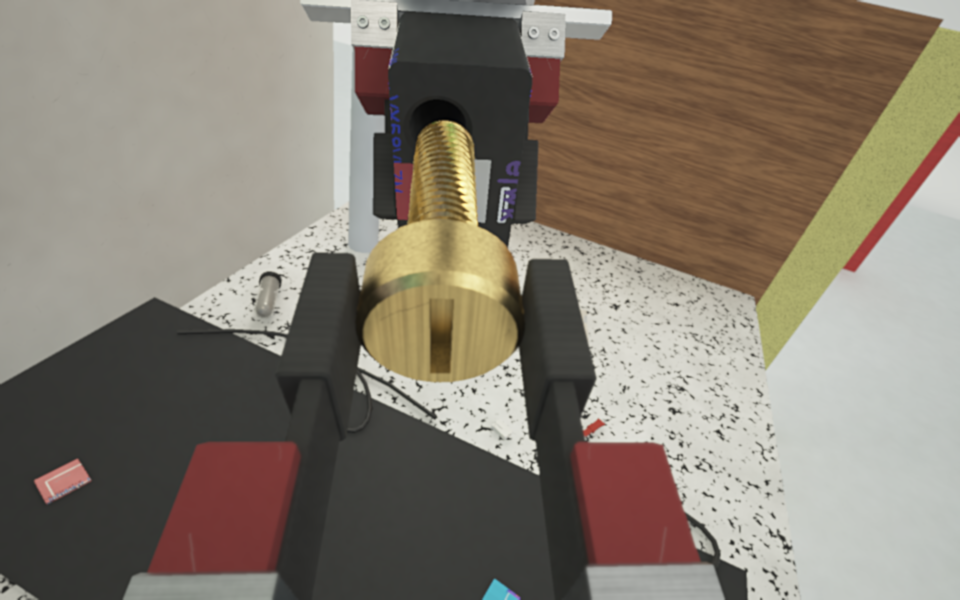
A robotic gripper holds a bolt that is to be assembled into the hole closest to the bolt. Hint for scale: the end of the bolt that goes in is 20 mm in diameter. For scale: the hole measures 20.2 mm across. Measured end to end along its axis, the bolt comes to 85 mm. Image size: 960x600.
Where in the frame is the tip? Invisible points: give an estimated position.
[444, 146]
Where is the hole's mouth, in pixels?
[438, 129]
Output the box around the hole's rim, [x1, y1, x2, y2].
[409, 101, 466, 155]
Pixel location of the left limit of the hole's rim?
[409, 128]
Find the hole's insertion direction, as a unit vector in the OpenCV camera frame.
[-0.04, -0.72, 0.69]
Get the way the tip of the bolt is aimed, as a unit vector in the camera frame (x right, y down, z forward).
[-0.04, -0.72, 0.69]
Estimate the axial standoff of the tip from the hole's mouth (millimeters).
8.3 mm
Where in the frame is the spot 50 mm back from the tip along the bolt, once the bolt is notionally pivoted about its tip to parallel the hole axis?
[442, 239]
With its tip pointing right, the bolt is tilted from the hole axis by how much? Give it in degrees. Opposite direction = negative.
0
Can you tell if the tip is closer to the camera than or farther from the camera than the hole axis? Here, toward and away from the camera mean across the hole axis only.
Farther
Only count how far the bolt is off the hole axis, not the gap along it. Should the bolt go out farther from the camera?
No
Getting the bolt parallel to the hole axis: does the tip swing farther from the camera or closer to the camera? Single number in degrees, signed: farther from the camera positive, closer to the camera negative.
0
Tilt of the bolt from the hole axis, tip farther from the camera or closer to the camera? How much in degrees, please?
0°
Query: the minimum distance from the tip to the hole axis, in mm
3.0 mm
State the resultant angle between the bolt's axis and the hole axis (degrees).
0°
